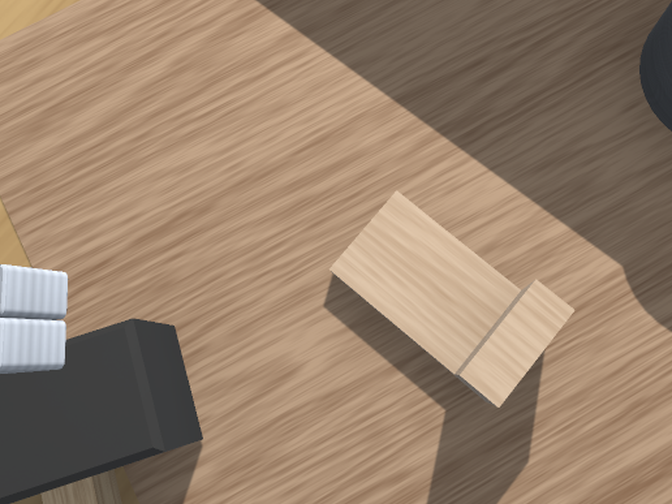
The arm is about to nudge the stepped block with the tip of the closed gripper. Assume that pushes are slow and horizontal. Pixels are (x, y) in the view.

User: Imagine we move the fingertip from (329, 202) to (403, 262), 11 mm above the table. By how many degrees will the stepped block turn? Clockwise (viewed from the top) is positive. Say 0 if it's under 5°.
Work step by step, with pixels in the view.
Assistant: In the view, it goes mostly right.
The center of mass is at (465, 312).
The push's line passes through the center of mass.
Pushing right, through the center of mass, slides it with almost no turn.
Answer: 0
